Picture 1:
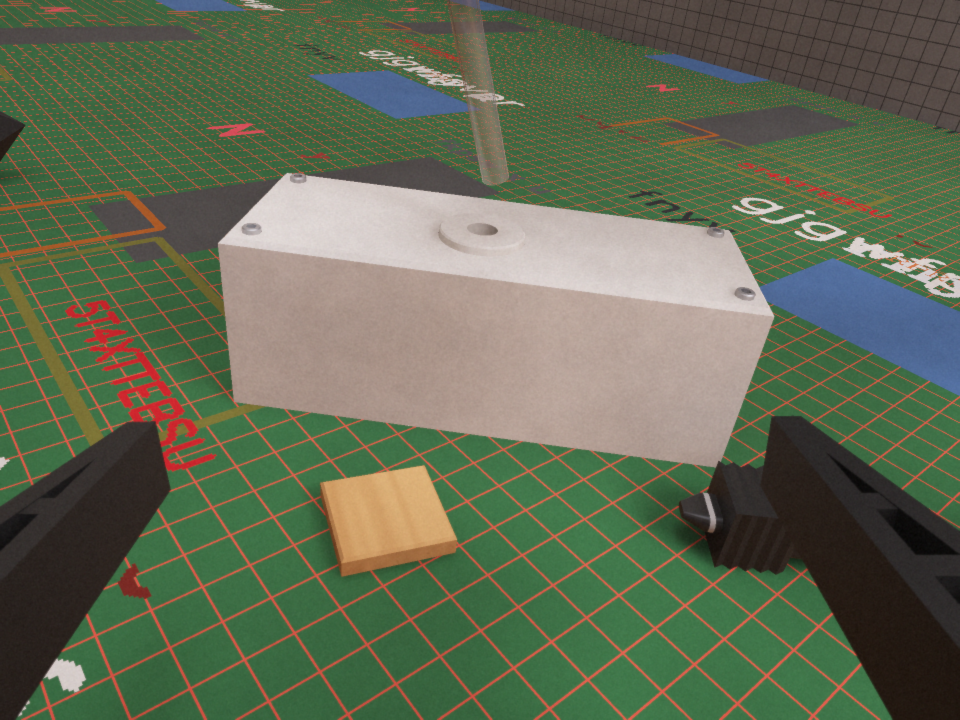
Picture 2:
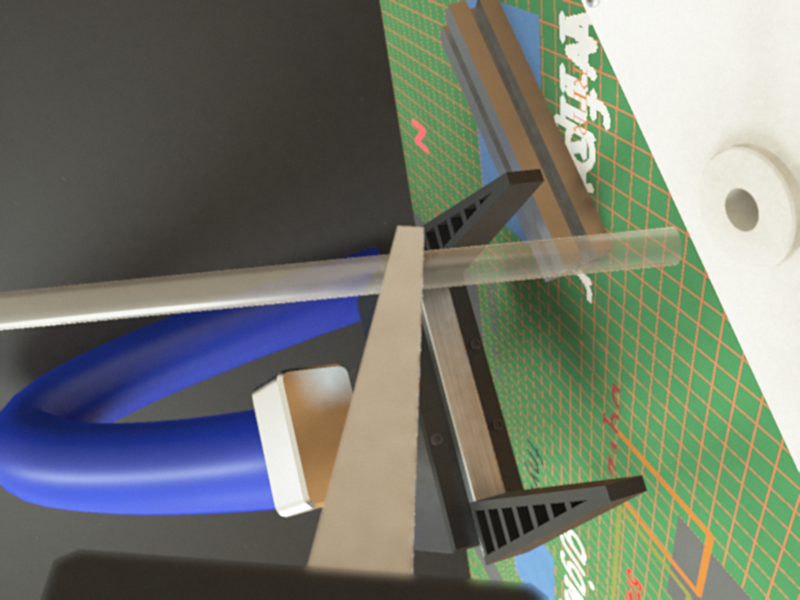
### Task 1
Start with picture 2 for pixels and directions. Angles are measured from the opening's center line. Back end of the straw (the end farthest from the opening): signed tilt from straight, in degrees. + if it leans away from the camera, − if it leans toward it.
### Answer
12°
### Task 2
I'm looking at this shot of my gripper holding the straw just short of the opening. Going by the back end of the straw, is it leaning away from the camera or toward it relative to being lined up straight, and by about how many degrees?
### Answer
Away from the camera, 12°
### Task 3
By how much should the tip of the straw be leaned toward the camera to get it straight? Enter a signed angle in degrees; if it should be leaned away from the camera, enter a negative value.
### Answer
-12°
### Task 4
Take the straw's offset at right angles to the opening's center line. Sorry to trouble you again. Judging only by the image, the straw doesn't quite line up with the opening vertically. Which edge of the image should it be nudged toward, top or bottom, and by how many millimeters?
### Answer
Top, 1.8 mm
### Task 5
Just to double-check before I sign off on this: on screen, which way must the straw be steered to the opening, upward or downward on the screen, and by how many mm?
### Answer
Upward, 1.8 mm
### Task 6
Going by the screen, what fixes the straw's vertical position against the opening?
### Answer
Bring it higher
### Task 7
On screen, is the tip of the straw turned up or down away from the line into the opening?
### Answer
down
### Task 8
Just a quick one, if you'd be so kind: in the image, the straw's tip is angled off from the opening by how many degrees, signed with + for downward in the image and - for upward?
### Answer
+14°
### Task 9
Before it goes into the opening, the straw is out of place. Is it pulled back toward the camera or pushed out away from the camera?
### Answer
Pushed out
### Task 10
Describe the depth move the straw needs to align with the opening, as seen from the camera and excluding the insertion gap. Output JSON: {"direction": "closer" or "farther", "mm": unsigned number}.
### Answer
{"direction": "closer", "mm": 1.0}
